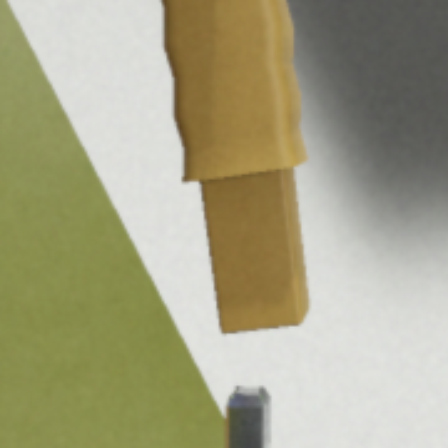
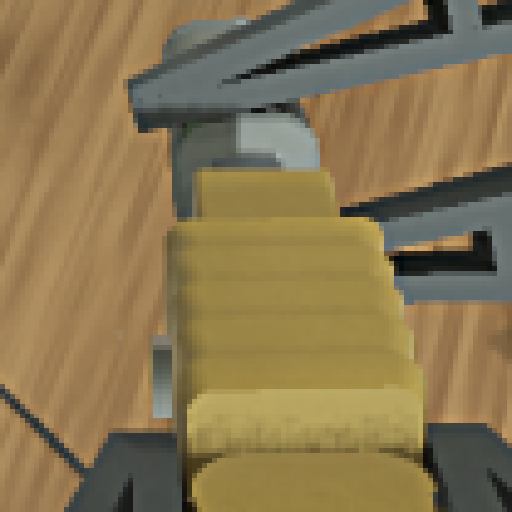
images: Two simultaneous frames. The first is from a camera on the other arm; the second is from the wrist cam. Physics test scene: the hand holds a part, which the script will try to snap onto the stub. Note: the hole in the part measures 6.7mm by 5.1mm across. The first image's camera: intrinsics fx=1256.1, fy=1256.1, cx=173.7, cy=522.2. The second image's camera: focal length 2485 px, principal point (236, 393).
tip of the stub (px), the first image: (248, 390)
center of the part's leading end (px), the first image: (266, 322)
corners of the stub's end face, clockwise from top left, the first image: (235, 385), (265, 385), (262, 395), (231, 394)
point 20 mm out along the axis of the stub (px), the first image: (249, 204)
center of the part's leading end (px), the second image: (261, 223)
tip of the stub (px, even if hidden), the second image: (257, 227)
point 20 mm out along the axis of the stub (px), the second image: (269, 283)
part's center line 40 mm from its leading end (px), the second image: (298, 434)
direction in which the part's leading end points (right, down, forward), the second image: [-0.05, -0.39, 0.92]
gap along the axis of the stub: 7.6 mm
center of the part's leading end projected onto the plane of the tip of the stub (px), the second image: (256, 204)
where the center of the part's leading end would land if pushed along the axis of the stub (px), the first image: (266, 390)

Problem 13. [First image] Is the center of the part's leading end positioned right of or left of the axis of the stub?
right

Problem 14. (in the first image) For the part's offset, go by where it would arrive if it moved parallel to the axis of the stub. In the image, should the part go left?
Yes

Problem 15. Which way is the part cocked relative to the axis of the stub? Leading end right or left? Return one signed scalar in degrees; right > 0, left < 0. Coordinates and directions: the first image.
8

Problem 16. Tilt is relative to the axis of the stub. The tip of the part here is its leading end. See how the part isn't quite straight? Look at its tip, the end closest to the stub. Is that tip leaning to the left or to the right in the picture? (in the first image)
Right

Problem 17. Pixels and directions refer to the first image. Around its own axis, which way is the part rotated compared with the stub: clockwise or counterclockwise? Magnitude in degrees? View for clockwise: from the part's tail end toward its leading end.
clockwise, 2 degrees

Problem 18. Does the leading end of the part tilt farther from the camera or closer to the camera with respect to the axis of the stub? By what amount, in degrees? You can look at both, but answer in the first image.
0 degrees

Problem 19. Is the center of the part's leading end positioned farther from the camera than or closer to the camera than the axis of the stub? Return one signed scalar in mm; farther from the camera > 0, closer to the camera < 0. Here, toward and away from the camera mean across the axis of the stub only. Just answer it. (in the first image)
-0.2
